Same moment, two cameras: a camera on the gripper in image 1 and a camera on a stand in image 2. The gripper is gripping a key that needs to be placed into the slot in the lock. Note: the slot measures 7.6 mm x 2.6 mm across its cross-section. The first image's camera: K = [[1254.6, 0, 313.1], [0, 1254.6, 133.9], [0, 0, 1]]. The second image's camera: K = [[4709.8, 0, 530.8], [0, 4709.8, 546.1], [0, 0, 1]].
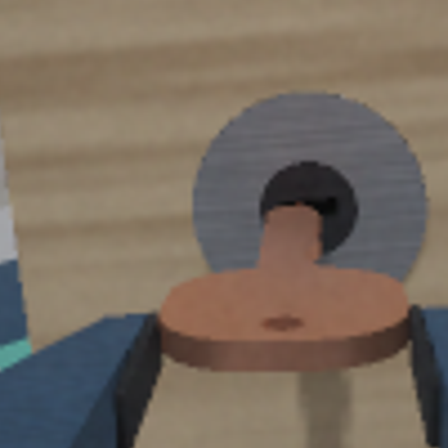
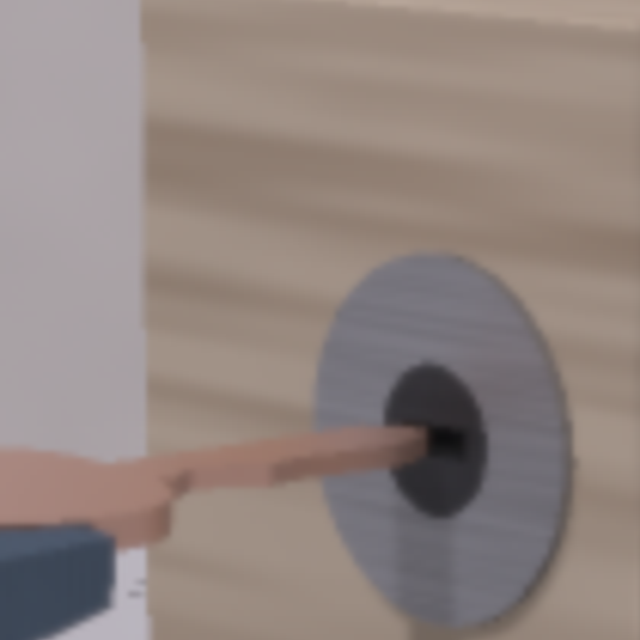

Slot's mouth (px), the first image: (308, 209)
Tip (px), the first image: (295, 212)
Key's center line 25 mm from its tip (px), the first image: (290, 262)
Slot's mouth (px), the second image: (434, 440)
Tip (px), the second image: (418, 440)
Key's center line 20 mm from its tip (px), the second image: (238, 467)
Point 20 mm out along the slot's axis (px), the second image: (246, 469)
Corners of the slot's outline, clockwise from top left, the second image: (403, 419), (465, 431), (465, 463), (403, 450)
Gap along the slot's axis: 0.2 mm
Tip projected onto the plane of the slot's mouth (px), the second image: (420, 439)
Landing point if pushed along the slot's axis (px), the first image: (295, 211)

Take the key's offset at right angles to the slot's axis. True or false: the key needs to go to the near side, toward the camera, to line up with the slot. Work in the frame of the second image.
True

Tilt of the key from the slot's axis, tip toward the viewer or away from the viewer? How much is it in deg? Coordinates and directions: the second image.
3° away
